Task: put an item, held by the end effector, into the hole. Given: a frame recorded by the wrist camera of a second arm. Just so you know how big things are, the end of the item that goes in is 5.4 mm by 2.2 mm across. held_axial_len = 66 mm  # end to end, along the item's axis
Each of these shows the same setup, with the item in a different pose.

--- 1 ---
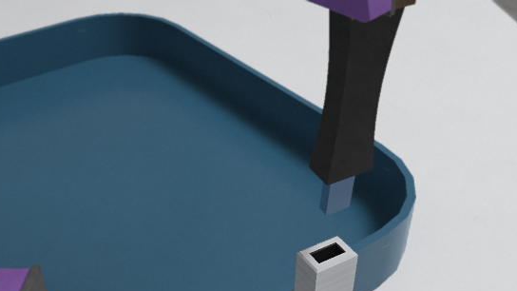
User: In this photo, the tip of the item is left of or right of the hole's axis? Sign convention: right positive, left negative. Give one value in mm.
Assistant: +0.3
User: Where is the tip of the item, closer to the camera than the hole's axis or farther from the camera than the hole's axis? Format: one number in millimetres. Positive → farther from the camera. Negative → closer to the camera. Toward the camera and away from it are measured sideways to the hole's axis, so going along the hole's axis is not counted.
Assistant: -0.1
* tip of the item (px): (334, 207)
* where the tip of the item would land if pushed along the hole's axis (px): (329, 253)

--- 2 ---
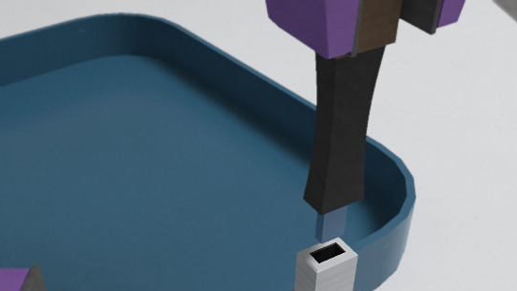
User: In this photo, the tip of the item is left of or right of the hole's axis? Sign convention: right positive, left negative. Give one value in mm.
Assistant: 0.0
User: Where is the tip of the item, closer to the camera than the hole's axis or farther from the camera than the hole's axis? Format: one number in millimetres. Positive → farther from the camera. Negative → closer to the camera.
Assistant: 0.0
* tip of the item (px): (329, 236)
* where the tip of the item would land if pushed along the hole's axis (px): (327, 252)

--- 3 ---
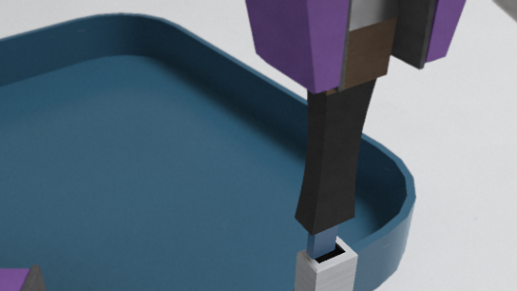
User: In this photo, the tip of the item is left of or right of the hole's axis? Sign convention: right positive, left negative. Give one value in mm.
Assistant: -1.4
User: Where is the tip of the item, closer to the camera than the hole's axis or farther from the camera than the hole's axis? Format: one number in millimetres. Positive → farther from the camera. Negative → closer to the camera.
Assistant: -0.6
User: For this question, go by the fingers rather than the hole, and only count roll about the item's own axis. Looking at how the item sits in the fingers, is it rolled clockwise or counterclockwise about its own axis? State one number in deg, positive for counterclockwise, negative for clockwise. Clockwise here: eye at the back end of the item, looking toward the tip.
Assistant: 0
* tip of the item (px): (320, 251)
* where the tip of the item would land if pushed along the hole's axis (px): (320, 253)

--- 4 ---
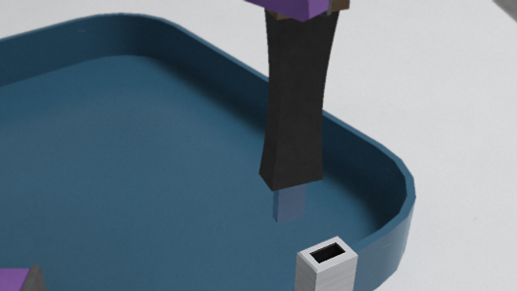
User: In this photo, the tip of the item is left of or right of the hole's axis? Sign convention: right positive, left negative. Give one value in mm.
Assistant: -8.2
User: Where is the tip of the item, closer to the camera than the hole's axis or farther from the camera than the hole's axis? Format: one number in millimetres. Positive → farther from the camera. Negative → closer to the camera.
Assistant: -3.0
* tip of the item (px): (287, 217)
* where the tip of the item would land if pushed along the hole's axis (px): (285, 259)

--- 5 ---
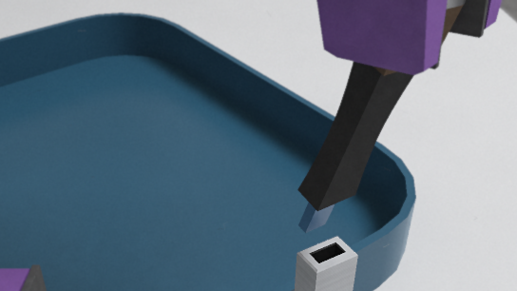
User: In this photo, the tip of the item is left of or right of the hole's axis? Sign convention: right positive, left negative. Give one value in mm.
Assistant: -3.7
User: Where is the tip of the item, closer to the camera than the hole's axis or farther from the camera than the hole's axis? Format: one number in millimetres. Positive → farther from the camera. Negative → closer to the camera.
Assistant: +0.8
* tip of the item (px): (311, 225)
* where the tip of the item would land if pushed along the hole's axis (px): (309, 248)

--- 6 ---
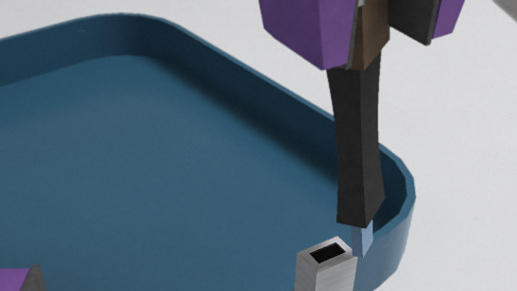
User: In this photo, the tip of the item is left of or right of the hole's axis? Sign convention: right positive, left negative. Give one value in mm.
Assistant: +6.7
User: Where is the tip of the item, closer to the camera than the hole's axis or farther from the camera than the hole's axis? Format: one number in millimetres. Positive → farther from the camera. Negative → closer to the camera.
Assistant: -1.0
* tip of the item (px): (362, 248)
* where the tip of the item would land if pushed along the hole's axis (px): (360, 260)

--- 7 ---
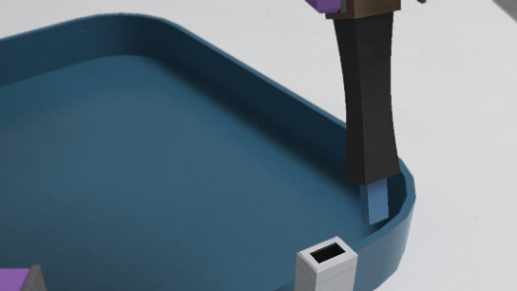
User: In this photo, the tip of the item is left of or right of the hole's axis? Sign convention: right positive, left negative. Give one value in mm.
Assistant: +8.6
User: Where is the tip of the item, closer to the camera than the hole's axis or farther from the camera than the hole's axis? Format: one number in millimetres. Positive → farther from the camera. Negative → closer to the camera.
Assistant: +8.6
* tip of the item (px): (375, 220)
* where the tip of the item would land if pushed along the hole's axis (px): (373, 231)
